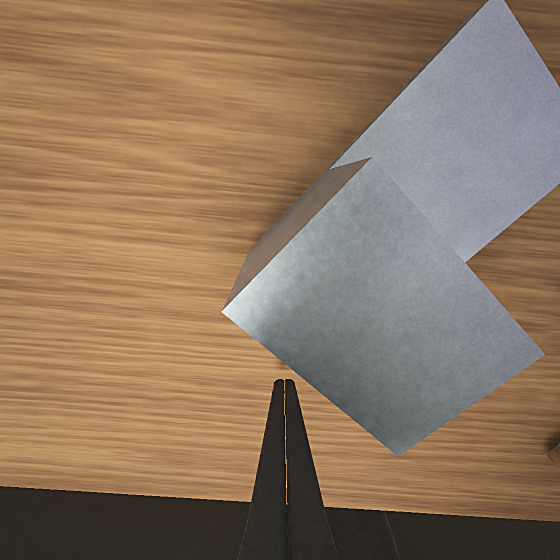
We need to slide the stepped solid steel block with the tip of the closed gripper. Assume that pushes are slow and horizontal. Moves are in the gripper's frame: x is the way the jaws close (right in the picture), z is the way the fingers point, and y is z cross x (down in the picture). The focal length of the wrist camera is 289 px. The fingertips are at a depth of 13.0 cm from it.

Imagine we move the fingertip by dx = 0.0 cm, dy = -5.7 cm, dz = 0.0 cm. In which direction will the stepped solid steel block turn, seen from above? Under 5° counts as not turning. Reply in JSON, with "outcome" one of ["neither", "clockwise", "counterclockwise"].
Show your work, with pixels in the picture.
The push goes from (284, 382) to (281, 260).
In the picture, it goes mostly up.
The center of mass is at (381, 252). Projected to the push's height, it's at (366, 242).
The push's line passes left of the center of mass.
Pushing up, left of the center of mass, turns it clockwise.
Answer: {"outcome": "clockwise"}

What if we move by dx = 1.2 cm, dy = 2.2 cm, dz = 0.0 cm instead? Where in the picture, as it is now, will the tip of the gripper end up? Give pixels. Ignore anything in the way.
(309, 420)

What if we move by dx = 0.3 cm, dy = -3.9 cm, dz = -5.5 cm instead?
(296, 396)
